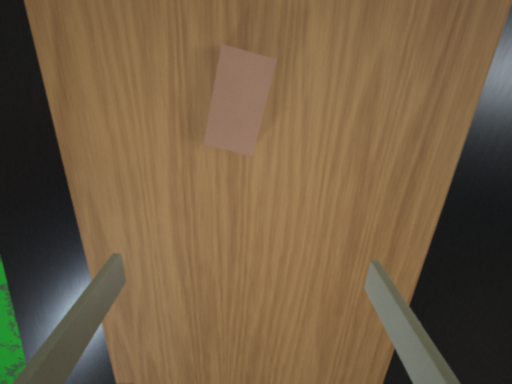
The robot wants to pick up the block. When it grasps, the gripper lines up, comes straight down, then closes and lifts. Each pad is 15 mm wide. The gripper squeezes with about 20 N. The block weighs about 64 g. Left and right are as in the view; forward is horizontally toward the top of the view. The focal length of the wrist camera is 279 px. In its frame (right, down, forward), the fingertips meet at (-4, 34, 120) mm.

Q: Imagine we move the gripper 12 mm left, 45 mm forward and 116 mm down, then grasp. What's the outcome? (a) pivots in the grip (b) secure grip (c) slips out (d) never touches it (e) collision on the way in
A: d

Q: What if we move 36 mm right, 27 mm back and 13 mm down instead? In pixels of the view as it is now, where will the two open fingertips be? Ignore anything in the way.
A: (217, 293) and (418, 298)

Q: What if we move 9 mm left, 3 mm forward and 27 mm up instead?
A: (62, 310) and (372, 318)

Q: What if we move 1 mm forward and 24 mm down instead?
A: (144, 235) and (349, 241)

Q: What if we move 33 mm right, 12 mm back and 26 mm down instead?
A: (213, 254) and (407, 259)
